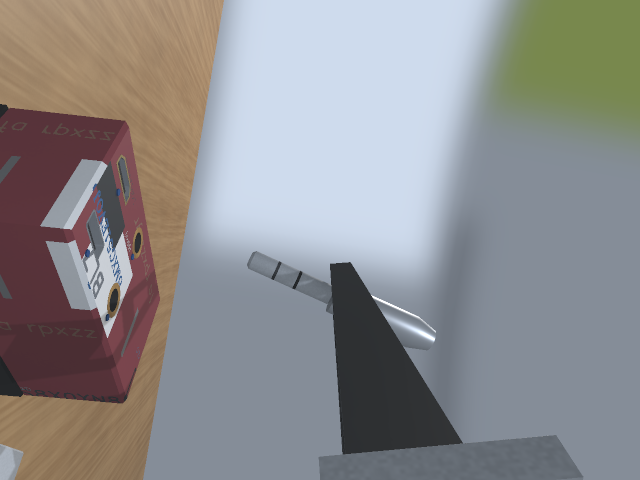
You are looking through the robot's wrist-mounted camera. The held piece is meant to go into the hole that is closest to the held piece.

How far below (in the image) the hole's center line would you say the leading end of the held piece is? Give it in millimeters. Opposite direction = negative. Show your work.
Leading end at (249, 258), hole at (137, 242)
Gap along the axis ≈ 36.9 mm
Pushed straight in, it lands at (135, 246)
Its miss has a component of 4.3 px down in the image
Scale that way ≈ 3.08 px/mm
Offset = 4.3 / 3.08 = 1.4 mm
Final answer: +1.4

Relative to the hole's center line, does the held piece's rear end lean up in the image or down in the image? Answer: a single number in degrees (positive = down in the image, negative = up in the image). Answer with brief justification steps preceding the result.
Leading end at (249, 258)
50 mm back along its center line: (387, 320)
If it were straight, that would be at (401, 274)
The difference has a component of 48.2 px down in the image
At about 3.03 px/mm, that's 48.2 / 3.03 = 15.9 mm
Its rear end leans asin(15.9 / 50) = 19° that way, so its leading end points up in the image
Final answer: +19

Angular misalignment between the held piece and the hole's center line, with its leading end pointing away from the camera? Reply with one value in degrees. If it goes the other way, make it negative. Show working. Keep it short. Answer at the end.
If it were straight, the held piece would be seen about 85° from end-on
It's seen about 88° from end-on
Its rear end leans 88 - 85 = 3° farther from the camera, so its leading end points closer to the camera
Final answer: -3

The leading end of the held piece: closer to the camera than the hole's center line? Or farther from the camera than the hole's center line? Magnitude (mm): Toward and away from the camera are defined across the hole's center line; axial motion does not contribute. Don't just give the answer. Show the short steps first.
Leading end at (249, 258), hole at (137, 242)
Gap along the axis ≈ 36.9 mm
Pushed straight in, it lands at (135, 246)
Its miss has a component of 2.0 px closer to the camera
Scale that way ≈ 0.95 px/mm
Offset = 2.0 / 0.95 = 2.1 mm
Final answer: Closer, 2.1 mm

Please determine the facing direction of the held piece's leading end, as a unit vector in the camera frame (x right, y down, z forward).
[-0.91, -0.42, -0.07]

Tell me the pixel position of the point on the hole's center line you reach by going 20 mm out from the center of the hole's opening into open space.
(199, 249)

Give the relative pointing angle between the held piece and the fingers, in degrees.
81 deg

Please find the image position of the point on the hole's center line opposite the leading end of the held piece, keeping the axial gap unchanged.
(250, 254)
